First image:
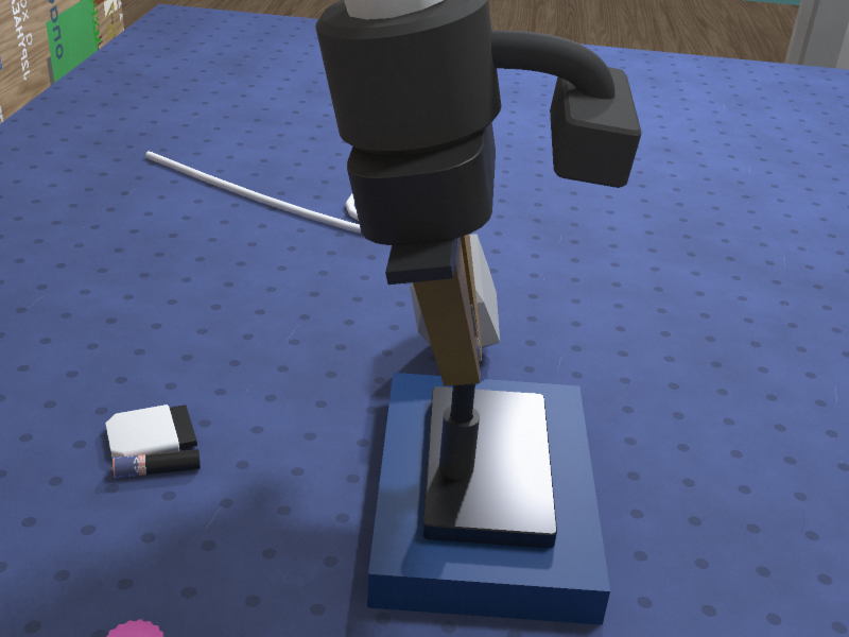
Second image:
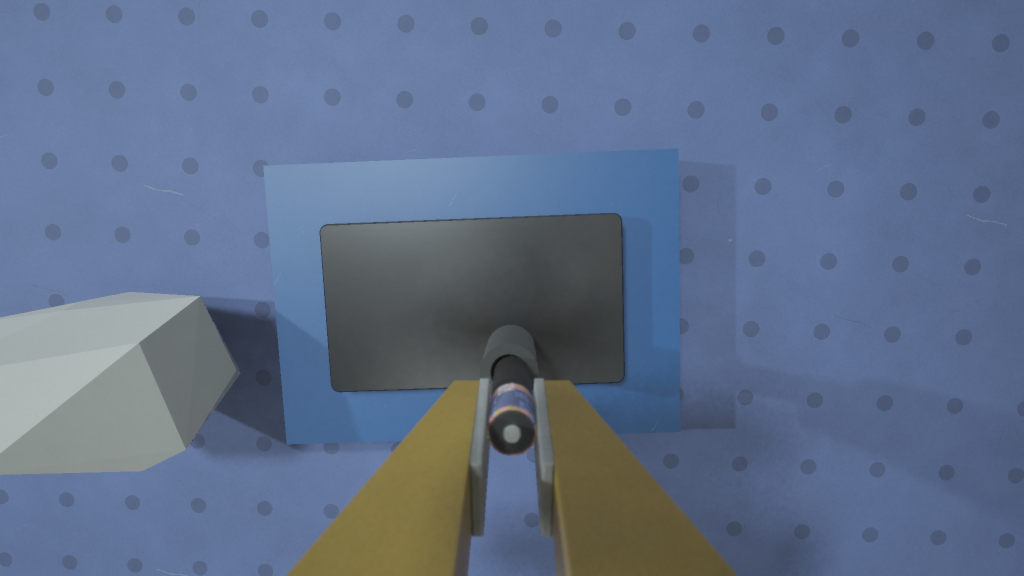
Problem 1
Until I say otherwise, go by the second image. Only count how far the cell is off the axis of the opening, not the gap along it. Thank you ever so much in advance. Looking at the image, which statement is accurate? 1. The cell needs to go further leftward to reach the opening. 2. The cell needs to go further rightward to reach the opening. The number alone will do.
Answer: 1

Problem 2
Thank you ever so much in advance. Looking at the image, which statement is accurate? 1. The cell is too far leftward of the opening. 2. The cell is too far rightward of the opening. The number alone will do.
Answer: 2
